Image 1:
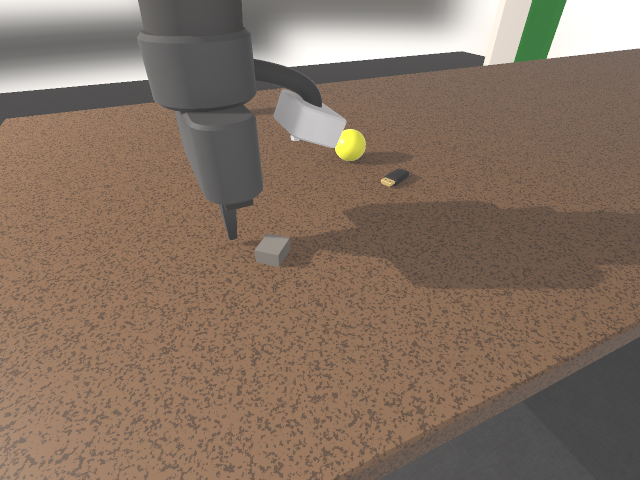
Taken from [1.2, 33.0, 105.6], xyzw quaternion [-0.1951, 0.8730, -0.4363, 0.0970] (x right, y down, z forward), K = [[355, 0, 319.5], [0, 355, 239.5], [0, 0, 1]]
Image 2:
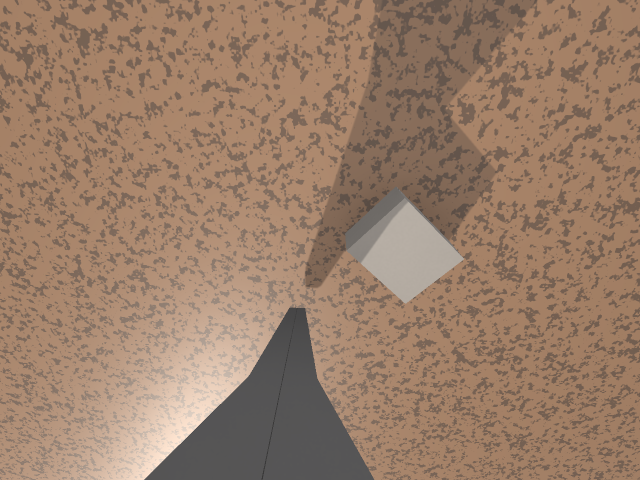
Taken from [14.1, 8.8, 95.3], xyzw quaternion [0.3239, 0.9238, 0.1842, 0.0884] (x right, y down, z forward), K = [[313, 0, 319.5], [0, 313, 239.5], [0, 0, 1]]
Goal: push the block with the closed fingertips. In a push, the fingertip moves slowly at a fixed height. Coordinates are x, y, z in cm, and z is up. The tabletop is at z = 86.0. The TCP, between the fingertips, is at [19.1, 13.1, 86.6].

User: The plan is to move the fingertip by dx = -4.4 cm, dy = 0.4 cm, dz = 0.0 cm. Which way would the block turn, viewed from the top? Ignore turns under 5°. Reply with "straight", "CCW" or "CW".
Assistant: CCW
